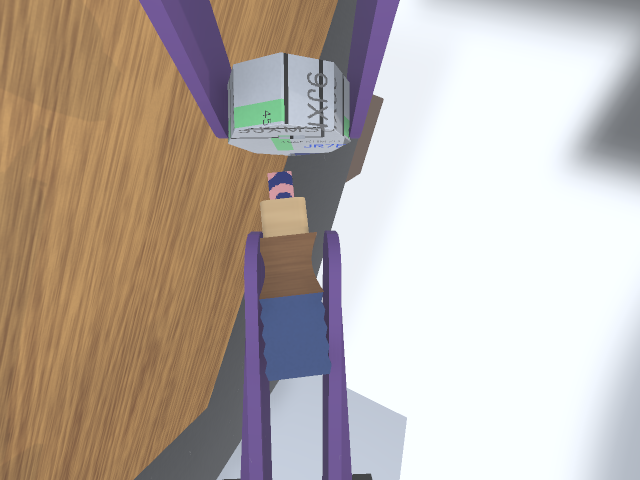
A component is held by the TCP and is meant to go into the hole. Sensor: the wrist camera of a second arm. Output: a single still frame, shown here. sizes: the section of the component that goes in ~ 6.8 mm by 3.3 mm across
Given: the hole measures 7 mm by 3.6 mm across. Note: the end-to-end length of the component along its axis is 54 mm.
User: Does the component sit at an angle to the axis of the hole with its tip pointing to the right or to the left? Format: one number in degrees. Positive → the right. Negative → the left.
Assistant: -5
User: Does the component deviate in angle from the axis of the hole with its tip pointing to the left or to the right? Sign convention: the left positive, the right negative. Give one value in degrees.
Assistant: 5
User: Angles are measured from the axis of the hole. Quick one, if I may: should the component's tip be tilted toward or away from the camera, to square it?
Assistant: Toward
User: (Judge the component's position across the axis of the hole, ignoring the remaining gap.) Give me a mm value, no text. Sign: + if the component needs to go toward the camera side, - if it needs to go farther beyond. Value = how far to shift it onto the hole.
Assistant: 7.5
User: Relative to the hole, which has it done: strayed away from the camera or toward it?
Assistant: away
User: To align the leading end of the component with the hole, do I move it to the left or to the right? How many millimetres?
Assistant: 3.3 mm right
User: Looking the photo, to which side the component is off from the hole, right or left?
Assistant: Left
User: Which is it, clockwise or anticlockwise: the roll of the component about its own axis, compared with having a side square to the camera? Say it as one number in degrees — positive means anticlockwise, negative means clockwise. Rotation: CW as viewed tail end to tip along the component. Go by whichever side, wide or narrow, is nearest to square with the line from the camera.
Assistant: 3
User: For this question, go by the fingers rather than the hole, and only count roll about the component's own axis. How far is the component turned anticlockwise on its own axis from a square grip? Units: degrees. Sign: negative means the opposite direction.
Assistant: 2
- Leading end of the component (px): (279, 174)
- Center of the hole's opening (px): (291, 137)
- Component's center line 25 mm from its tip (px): (288, 260)
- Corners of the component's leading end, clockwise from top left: (267, 173), (291, 170), (291, 174), (268, 177)
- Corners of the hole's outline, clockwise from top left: (277, 135), (304, 135), (305, 138), (279, 139)
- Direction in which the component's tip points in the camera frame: [-0.11, -0.98, 0.16]
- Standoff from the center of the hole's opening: 8.5 mm
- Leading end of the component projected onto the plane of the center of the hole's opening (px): (279, 144)
